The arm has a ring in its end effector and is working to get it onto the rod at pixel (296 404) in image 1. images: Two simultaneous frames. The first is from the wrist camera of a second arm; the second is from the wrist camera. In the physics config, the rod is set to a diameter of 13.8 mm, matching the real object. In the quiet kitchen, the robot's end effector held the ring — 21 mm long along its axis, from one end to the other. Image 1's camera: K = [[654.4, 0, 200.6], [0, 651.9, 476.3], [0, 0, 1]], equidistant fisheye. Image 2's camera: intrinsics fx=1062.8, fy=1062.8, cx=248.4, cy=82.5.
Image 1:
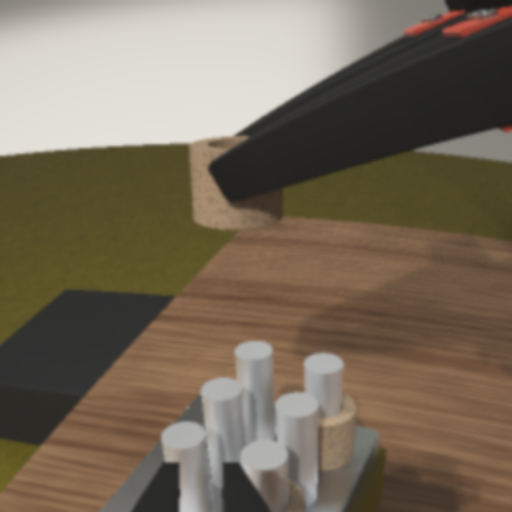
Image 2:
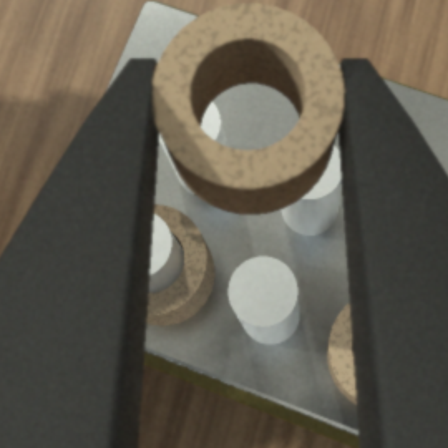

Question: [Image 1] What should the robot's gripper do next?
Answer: Tilt the ring's tail end 2.6 deg left, pivoting on its bottom. Move the ring 14.4 mm right and 1.7 mm closer to the camera. Then guide it straight on.
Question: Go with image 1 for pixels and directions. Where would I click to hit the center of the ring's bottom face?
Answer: (238, 217)
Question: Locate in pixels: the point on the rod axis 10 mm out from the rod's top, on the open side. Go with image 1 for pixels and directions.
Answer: (296, 378)
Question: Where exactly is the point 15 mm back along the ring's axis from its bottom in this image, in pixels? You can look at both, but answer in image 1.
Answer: (236, 165)
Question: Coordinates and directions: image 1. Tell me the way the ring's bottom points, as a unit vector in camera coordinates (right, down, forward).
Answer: [0.05, 0.77, 0.64]
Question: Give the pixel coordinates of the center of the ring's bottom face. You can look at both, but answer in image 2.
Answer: (251, 132)
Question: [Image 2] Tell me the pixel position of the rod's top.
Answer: (262, 291)
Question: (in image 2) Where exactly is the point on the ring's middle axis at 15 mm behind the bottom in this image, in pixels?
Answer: (248, 105)
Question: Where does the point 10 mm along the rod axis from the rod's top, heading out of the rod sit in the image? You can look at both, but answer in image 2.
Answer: (260, 283)
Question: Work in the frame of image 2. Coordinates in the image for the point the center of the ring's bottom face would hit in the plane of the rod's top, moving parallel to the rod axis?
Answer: (267, 218)
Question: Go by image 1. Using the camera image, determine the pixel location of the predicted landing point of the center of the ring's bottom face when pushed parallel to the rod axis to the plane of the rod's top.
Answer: (252, 403)
